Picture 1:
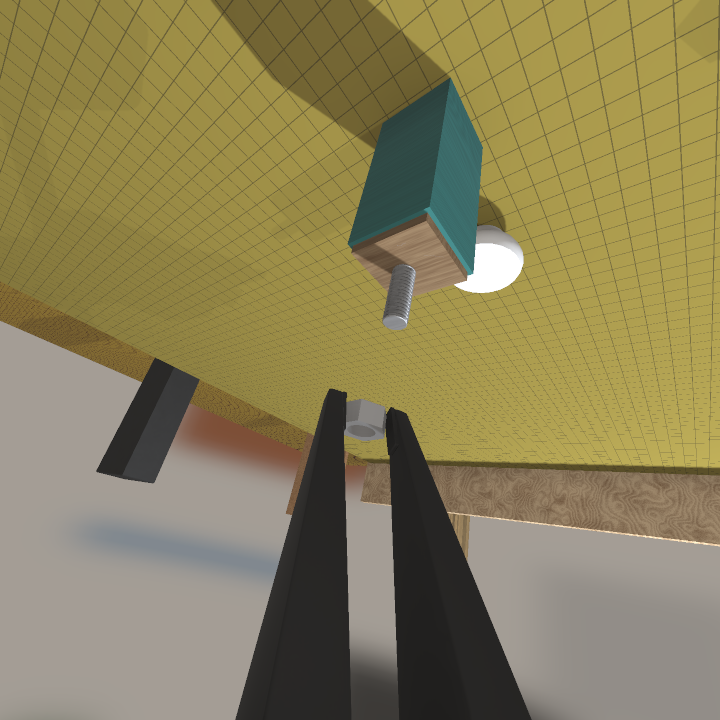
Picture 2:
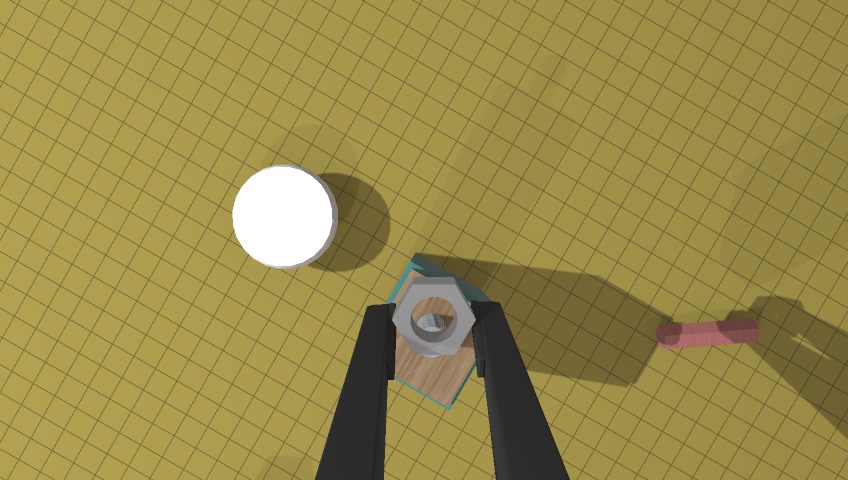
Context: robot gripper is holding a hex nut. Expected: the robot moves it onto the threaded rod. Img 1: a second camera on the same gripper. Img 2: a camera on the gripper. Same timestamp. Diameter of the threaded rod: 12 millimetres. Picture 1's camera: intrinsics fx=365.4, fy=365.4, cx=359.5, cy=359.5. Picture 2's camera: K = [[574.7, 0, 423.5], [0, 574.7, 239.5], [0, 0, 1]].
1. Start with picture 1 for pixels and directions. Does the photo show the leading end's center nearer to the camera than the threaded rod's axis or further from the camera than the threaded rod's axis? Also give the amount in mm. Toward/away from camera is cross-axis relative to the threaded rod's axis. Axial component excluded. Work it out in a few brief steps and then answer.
Leading end at (364,410), threaded rod at (394,323)
Gap along the axis ≈ 38.3 mm
Pushed straight on, it lands at (379,338)
Its miss has a component of 17.3 px further from the camera
Scale that way ≈ 1.12 px/mm
Offset = 17.3 / 1.12 = 15.4 mm
So: 15.4 mm further
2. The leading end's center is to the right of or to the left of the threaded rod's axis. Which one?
Left
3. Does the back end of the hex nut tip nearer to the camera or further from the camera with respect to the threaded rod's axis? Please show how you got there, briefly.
Leading end at (364,410)
10 mm back along its center line: (361,430)
If it were straight, that would be at (360,431)
The difference has a component of 0.7 px nearer to the camera
At about 0.65 px/mm, that's 0.7 / 0.65 = 1.1 mm
Its back end leans asin(1.1 / 10) = 6° that way, so its leading end points further from the camera
So: Nearer
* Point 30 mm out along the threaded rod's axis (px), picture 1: (383,382)
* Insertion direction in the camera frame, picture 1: [0.20, -0.87, 0.45]
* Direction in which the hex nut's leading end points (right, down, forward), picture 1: [0.16, -0.82, 0.55]
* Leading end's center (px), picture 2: (433,310)
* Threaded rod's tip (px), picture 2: (431,342)
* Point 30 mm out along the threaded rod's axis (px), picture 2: (432,361)
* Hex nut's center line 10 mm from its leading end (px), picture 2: (433,319)
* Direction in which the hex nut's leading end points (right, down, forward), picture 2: [0.00, -0.13, 0.99]
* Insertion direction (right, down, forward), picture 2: [0.01, -0.01, 1.00]
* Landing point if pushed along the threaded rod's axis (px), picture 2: (432,295)
